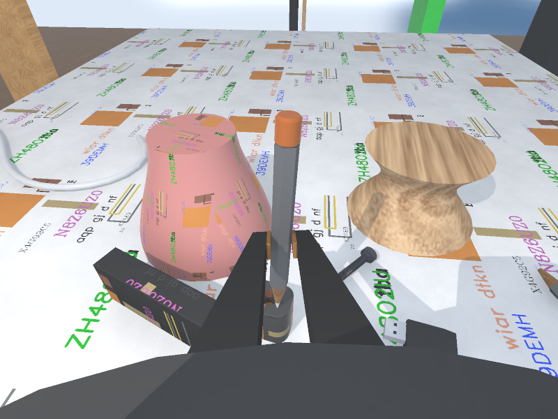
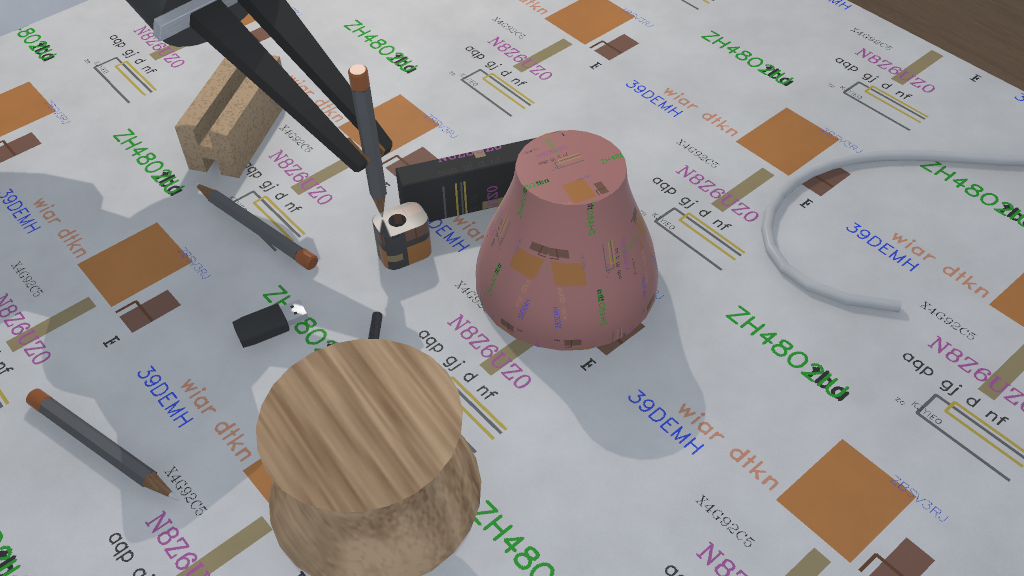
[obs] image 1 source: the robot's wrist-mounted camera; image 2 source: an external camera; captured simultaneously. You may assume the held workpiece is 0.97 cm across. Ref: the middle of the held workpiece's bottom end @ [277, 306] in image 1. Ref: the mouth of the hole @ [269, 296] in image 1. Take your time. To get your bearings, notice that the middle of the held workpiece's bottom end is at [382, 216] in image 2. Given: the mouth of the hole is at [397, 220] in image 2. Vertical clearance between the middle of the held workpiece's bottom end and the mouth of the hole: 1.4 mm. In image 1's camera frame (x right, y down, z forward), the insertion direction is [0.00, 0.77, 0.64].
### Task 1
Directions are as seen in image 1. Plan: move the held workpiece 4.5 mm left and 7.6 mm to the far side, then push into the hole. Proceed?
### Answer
Not yet. Swing the held workpiece's tail end 3 degrees left and 2 degrees to the near side, pivoting on its leading end. Then make that move, and slide it straight in.
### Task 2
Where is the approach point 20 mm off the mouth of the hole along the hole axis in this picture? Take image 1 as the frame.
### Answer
[268, 274]
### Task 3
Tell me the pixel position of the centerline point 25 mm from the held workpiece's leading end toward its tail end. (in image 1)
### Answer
[279, 276]
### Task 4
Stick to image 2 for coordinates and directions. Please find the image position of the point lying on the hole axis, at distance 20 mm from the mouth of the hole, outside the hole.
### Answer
[393, 195]
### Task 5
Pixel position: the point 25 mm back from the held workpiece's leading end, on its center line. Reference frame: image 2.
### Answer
[377, 186]
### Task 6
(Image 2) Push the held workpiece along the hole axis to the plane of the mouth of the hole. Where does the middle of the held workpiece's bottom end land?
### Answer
[382, 218]
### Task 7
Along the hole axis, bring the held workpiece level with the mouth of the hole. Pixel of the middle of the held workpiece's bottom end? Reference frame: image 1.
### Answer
[277, 308]
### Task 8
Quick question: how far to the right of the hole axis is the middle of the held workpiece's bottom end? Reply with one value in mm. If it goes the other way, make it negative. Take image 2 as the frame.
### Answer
-8.2
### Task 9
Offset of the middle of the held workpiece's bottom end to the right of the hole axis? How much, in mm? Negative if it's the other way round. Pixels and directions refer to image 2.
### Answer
-8.2
